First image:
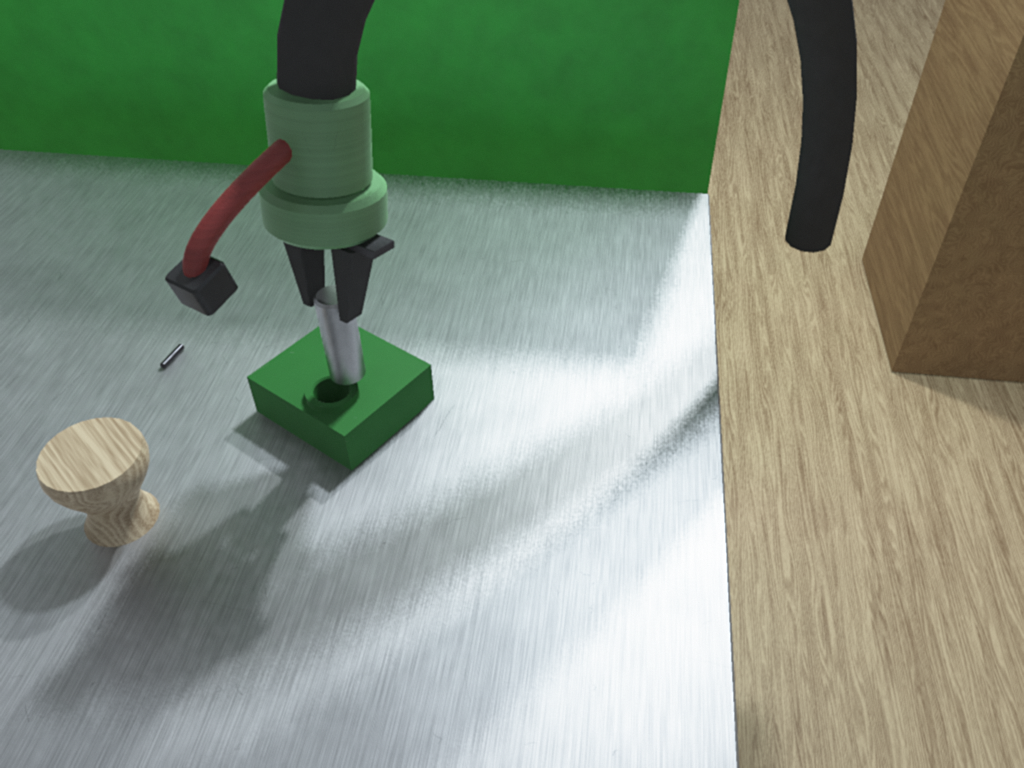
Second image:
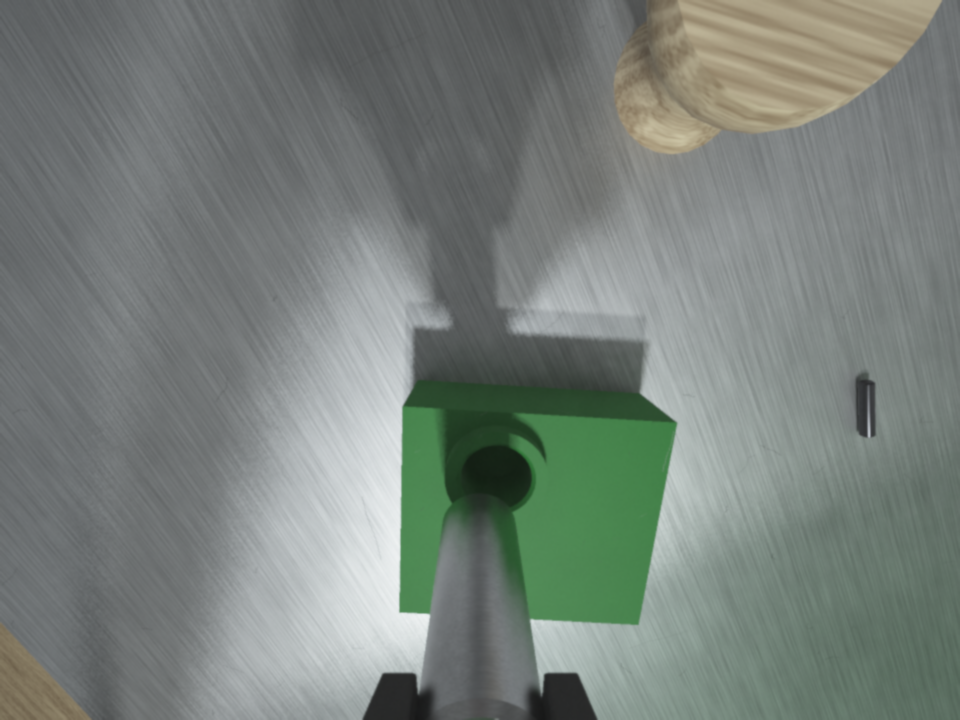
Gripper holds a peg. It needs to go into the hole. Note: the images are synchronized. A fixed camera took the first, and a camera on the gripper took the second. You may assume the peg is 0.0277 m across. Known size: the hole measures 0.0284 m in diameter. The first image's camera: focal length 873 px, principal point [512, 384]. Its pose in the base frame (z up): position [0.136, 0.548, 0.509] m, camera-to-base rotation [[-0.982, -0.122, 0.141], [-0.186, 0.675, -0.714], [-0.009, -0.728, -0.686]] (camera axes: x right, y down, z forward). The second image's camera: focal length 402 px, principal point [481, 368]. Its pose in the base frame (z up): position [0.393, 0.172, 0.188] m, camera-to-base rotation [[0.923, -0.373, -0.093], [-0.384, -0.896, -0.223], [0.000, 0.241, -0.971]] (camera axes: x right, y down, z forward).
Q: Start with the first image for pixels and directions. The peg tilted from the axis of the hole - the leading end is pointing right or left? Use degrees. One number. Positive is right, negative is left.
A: +0.4
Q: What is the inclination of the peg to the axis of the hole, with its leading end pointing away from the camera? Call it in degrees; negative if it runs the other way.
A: -0.5
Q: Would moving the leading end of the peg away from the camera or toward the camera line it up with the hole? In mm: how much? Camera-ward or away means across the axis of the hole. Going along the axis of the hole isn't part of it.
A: toward, 3.7 mm
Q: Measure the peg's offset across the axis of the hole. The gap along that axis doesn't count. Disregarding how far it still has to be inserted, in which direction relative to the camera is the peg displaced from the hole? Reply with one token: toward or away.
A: away
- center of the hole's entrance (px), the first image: [331, 389]
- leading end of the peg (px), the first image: [348, 374]
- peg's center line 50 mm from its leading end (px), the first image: [338, 324]
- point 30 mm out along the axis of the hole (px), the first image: [325, 360]
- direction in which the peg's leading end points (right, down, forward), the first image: [0.02, 0.73, 0.68]
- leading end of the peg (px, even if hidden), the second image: [479, 523]
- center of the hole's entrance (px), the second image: [496, 480]
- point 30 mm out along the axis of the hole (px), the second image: [499, 528]
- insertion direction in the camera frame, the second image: [0.00, -0.24, 0.97]
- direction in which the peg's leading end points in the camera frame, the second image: [-0.01, -0.24, 0.97]
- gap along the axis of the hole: 8.3 mm
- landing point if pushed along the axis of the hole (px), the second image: [479, 510]
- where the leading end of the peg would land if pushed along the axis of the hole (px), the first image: [349, 382]
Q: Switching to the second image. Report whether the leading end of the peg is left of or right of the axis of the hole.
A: left
